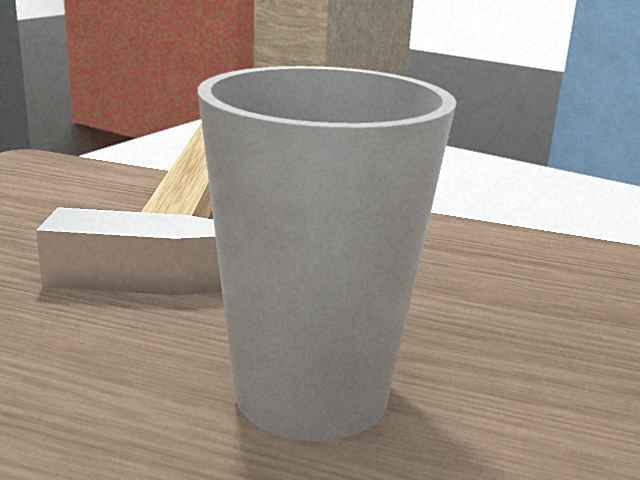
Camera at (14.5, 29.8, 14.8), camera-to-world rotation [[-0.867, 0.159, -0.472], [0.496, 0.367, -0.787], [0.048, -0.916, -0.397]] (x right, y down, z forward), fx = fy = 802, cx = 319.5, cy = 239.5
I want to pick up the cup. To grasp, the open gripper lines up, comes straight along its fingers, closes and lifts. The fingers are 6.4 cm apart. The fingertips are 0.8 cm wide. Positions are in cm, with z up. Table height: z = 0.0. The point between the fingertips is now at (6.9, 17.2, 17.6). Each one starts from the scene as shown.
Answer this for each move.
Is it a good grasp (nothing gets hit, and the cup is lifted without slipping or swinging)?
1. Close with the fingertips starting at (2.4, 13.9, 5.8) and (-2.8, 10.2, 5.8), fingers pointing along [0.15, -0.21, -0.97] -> No.
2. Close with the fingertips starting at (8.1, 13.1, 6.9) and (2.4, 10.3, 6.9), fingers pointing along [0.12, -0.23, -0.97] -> Yes.
